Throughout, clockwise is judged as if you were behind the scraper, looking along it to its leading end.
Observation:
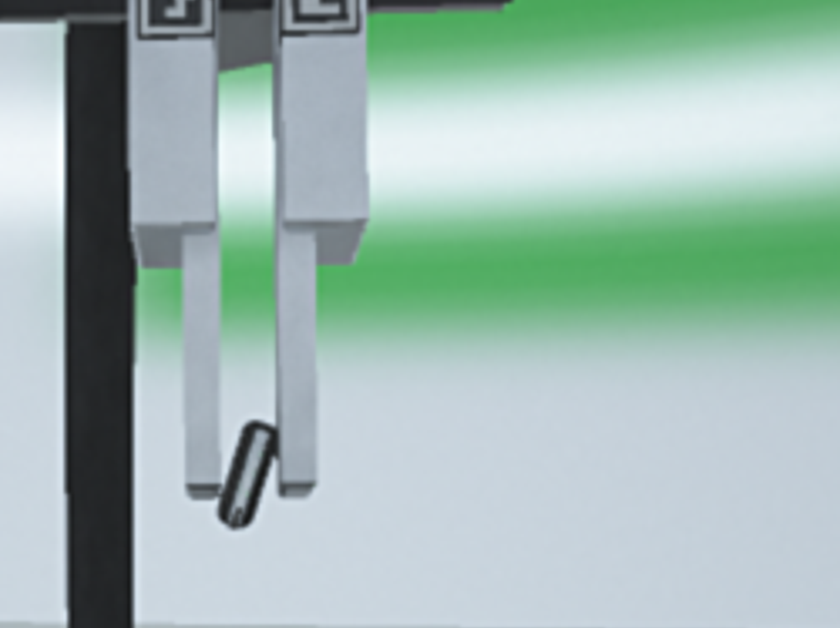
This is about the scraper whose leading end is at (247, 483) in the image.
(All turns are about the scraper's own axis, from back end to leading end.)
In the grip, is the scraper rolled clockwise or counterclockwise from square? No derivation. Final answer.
counterclockwise
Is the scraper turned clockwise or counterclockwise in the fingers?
counterclockwise
